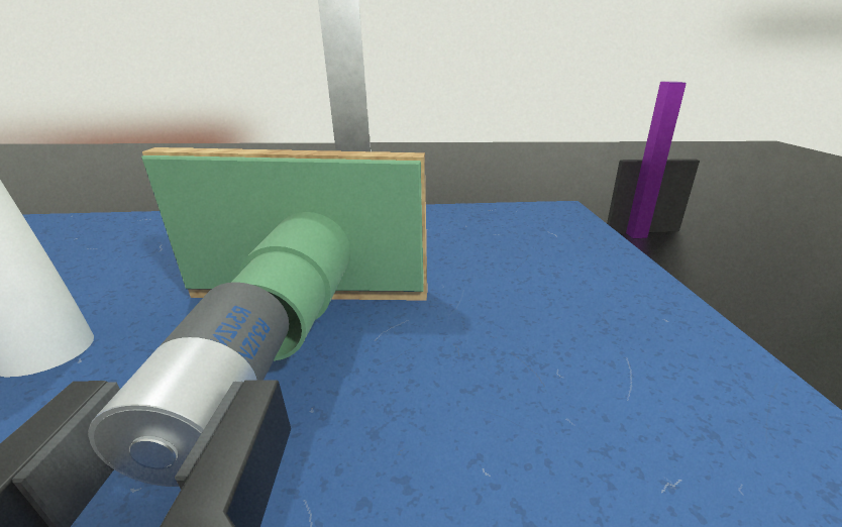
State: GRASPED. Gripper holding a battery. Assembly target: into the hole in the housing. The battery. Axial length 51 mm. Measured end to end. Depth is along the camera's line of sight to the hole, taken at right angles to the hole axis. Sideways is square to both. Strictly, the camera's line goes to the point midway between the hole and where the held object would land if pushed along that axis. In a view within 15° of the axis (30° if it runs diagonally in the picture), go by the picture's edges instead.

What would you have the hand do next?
Move the battery 4.3 mm right and 1.7 mm away from the camera. Then push it straight in.
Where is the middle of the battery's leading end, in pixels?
[246, 317]
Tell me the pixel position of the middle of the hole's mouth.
[259, 324]
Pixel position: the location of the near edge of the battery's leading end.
[266, 290]
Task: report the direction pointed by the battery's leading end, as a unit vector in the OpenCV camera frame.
[-0.04, -0.52, 0.86]
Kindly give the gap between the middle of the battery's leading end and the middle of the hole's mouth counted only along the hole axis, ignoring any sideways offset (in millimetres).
2.2
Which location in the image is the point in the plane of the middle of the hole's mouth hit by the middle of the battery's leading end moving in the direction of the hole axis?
[249, 314]
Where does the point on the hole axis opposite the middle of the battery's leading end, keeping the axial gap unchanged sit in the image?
[256, 328]
